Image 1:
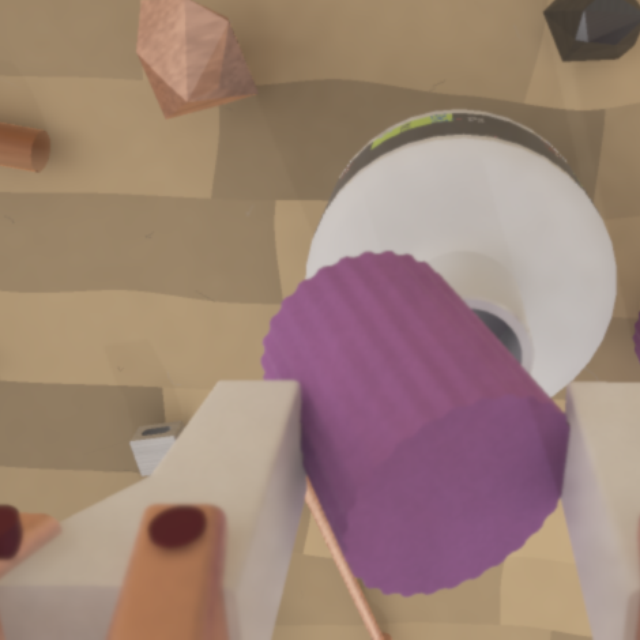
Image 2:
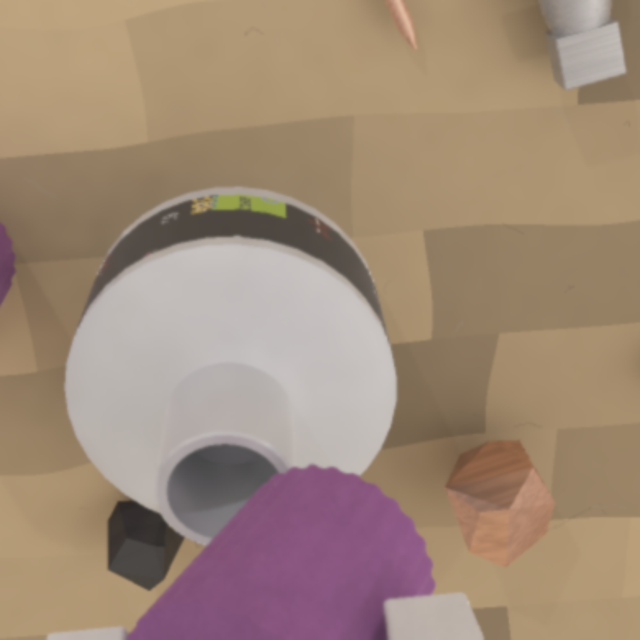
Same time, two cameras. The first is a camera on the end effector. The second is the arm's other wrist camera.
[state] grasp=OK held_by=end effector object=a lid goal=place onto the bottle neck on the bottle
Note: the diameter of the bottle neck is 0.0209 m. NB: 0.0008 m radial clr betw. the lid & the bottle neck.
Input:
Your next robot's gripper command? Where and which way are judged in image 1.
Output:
Swing the lid's tail end 26 deg left and 9 deg closer to the camera, pivoting on its leading end. Move the lid 15.2 mm right and 6.3 mm farther from the camera. Then slide it straight on.
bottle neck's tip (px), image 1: (465, 359)
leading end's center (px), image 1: (362, 340)
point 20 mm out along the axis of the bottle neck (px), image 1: (471, 434)
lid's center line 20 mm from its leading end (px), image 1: (422, 433)
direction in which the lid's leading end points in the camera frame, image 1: [-0.43, -0.48, 0.76]
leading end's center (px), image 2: (336, 558)
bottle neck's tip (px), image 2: (225, 492)
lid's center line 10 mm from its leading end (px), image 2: (306, 601)
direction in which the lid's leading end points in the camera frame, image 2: [0.45, -0.23, 0.86]
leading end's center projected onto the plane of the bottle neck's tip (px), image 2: (332, 520)
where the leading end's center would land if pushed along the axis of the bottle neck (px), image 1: (366, 316)
